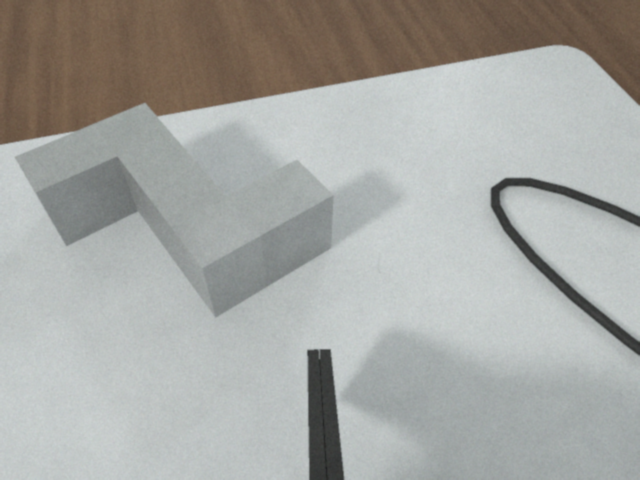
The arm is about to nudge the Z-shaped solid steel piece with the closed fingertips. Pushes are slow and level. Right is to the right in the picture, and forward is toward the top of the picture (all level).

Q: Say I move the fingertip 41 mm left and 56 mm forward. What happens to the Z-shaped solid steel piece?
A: It slides along with almost no turn.
